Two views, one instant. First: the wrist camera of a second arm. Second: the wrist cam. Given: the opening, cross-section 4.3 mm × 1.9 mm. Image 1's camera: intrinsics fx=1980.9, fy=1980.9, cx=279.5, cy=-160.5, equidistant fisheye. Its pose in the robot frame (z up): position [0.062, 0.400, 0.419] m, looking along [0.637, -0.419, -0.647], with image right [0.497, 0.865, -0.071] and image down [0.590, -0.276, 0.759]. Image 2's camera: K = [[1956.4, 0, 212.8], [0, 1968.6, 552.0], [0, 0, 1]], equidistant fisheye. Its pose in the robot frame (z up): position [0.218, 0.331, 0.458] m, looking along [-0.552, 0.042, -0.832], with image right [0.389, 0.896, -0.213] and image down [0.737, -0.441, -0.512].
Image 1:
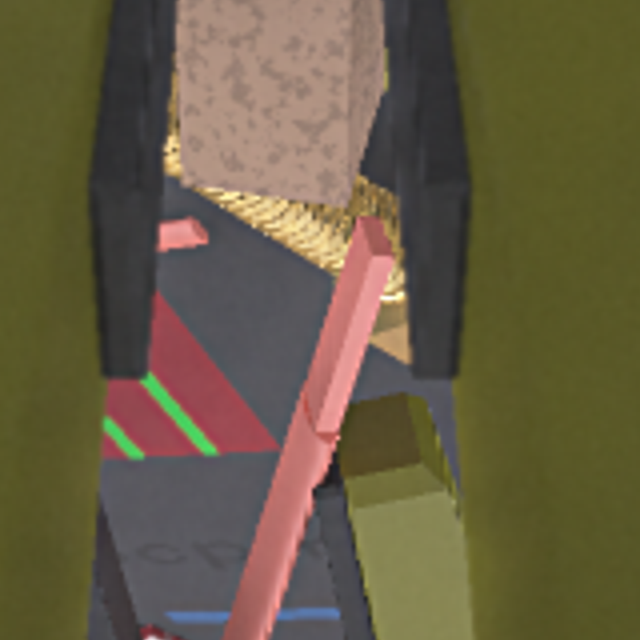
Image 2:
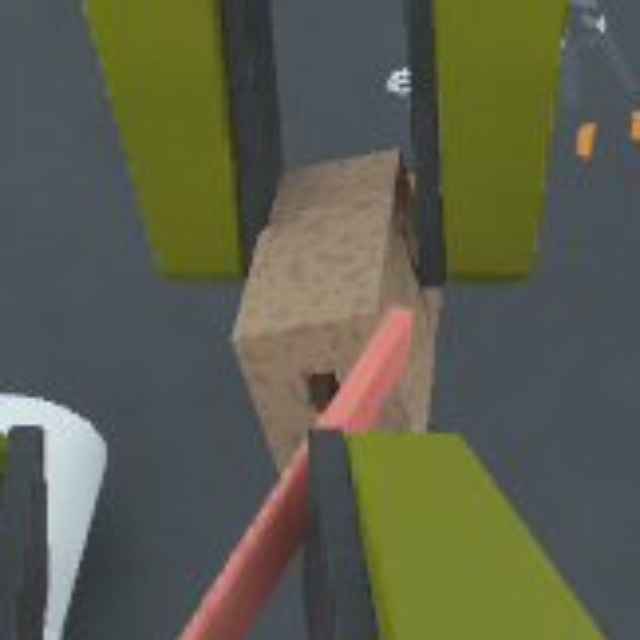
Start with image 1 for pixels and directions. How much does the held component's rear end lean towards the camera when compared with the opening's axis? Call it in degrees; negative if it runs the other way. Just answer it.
3
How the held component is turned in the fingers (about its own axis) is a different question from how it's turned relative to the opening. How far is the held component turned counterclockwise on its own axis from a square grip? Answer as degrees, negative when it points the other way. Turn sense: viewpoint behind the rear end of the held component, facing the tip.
-4
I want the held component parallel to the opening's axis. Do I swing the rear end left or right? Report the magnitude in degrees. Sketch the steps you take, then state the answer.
Tip at (376, 236)
30 mm back along its center line: (261, 587)
If it were straight, that would be at (364, 581)
The difference has a component of 102.8 px left
At about 15.32 px/mm, that's 102.8 / 15.32 = 6.7 mm
Its rear end leans asin(6.7 / 30) = 13° that way, so its tip points right
=> right, 13°
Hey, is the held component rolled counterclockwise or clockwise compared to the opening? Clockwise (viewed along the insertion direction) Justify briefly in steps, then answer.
Across its tip, its midline runs from (365, 235) to (388, 237)
Matched to the opening, that would run from (365, 232) to (388, 240)
So it's rolled about 22° clockwise
=> clockwise
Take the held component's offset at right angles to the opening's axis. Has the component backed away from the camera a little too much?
No
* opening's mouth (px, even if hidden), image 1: (286, 134)
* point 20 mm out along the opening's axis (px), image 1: (287, 381)
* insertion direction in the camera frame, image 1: [0.00, -0.88, -0.47]
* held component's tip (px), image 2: (400, 332)
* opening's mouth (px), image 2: (328, 403)
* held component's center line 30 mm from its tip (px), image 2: (219, 628)
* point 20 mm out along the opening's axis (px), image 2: (292, 604)
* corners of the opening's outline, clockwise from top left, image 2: (305, 378), (333, 373), (351, 428), (323, 433)
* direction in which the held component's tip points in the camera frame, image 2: [0.37, -0.57, 0.74]
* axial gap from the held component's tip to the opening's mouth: 2.2 mm
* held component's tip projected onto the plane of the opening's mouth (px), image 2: (403, 313)
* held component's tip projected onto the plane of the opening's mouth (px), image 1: (377, 205)
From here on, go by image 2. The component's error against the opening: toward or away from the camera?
Toward
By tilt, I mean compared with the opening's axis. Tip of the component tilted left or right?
Right
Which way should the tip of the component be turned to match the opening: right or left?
Left
